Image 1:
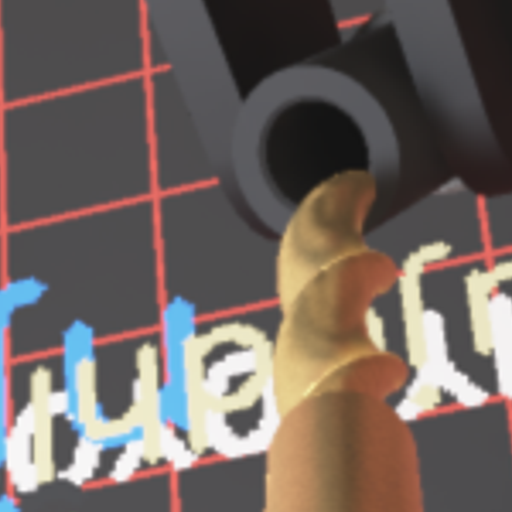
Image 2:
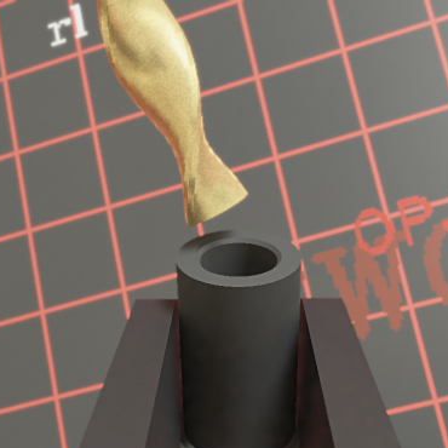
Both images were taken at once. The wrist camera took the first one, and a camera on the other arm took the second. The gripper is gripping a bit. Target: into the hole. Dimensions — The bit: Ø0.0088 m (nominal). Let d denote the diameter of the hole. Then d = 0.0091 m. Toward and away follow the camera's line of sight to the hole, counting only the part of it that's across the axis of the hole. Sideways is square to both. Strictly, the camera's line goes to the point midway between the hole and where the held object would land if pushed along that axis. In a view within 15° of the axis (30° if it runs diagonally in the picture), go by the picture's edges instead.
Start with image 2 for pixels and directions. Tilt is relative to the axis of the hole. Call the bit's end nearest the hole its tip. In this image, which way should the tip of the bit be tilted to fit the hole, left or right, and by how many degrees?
Left, 22 degrees

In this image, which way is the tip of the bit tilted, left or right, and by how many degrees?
Right, 22 degrees

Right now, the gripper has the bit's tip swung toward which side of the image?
Right

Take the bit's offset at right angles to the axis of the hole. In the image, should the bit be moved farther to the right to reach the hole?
Yes

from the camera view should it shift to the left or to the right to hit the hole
to the right

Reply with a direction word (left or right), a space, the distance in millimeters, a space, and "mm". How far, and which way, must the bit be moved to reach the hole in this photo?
right 2.4 mm

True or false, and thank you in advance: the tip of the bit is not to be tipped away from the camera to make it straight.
False

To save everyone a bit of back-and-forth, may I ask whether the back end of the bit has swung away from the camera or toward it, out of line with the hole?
Away

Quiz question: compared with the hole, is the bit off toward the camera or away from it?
Away from it
